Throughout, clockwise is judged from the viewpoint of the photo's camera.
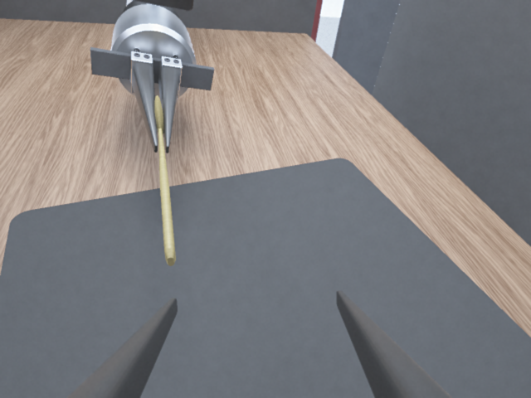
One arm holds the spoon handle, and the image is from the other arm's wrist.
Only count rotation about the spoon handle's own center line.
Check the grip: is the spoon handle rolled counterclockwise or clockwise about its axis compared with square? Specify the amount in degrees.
counterclockwise, 9°
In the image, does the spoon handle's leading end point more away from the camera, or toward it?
toward
